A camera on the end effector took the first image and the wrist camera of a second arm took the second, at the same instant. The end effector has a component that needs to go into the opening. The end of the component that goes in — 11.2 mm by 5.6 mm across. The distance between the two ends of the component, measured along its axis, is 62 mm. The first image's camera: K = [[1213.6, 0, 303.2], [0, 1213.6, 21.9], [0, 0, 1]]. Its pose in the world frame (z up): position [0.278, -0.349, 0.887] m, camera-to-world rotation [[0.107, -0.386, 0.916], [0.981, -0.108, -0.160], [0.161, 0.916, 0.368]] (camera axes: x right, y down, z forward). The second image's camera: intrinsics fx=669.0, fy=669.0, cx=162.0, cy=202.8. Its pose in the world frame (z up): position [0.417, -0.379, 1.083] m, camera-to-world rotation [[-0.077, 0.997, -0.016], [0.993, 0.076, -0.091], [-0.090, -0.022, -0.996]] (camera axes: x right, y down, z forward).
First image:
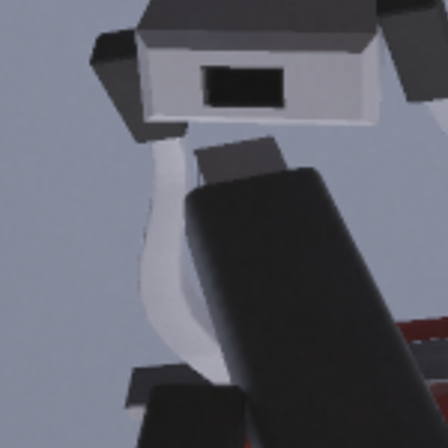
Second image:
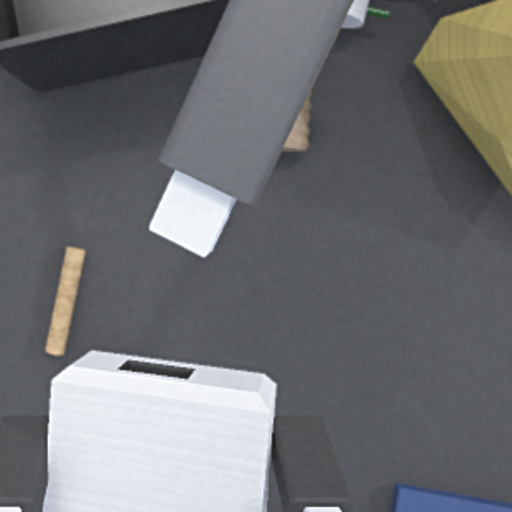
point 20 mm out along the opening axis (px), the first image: [222, 155]
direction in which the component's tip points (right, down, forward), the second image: [-0.41, 0.90, 0.16]
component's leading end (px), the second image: [180, 241]
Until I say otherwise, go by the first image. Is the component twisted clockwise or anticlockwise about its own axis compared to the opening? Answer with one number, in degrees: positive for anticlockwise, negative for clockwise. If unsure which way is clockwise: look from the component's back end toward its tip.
0
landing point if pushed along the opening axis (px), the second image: [170, 368]
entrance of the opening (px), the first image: [242, 87]
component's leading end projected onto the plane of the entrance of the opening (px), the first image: [256, 79]
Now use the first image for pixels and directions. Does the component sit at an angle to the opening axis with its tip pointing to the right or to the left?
left
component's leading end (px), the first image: [234, 158]
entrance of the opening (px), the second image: [156, 369]
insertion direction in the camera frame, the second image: [-0.07, 1.00, 0.03]
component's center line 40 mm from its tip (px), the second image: [277, 31]
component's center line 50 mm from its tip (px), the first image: [342, 427]
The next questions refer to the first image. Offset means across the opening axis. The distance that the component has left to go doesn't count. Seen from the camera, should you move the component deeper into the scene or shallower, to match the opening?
Deeper
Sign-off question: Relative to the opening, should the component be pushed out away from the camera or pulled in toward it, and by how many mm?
Out away from the camera, 2 mm
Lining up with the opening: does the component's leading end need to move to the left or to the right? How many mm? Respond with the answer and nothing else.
left, 2 mm
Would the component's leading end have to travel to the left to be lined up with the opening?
yes
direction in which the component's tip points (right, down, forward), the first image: [-0.27, -0.45, 0.85]
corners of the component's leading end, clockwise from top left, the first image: [194, 149], [270, 135], [272, 167], [197, 181]
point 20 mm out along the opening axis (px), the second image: [165, 257]
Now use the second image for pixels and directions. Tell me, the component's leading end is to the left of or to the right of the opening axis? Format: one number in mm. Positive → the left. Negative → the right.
-2
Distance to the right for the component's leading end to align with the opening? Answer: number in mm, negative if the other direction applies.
-2
